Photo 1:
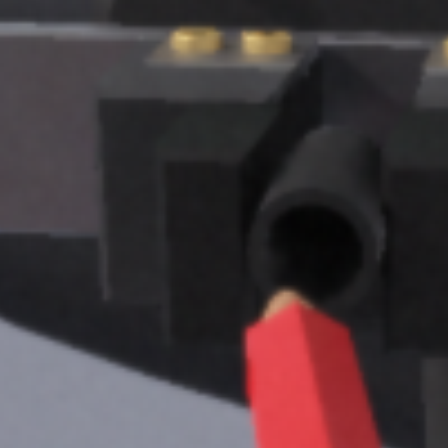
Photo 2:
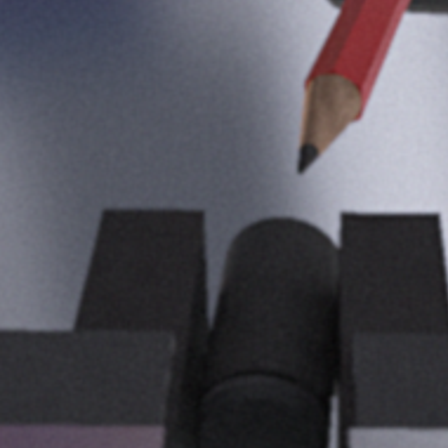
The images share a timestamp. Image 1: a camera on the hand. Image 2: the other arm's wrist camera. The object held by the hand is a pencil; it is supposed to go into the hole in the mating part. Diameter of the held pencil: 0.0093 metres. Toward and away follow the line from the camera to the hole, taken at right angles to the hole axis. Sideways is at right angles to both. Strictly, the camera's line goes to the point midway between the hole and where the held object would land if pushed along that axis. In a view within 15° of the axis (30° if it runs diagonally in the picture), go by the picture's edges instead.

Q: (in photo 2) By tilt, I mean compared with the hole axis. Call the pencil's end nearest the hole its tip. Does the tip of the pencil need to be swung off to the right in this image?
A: Yes.
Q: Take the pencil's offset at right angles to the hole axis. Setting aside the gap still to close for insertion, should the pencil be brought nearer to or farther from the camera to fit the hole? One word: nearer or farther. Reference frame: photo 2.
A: nearer
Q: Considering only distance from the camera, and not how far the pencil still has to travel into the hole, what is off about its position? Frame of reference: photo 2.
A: It is too far from the camera
